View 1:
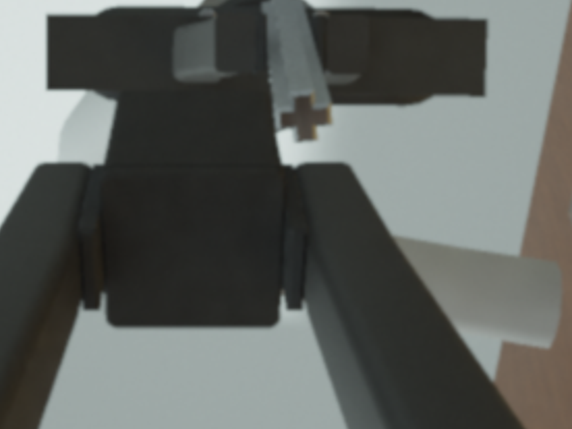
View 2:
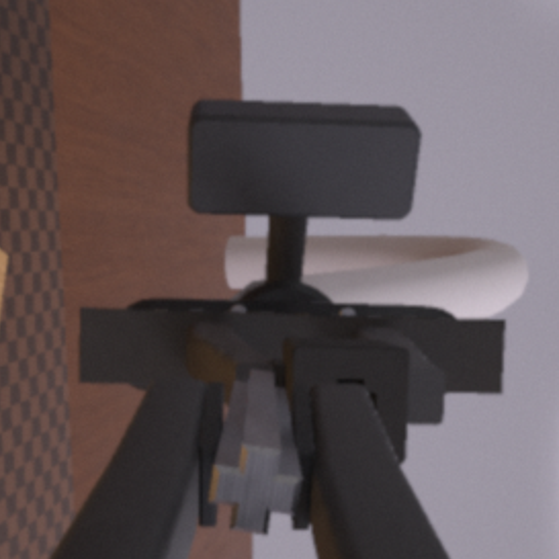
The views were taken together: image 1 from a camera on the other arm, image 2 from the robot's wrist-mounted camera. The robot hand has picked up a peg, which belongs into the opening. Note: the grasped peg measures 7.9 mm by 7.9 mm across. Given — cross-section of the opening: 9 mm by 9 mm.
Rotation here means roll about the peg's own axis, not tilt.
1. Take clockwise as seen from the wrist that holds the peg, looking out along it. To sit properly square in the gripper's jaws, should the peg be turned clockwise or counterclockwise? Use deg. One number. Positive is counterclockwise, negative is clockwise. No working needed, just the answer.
7
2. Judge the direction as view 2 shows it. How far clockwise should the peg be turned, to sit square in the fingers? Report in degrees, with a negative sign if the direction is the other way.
-7
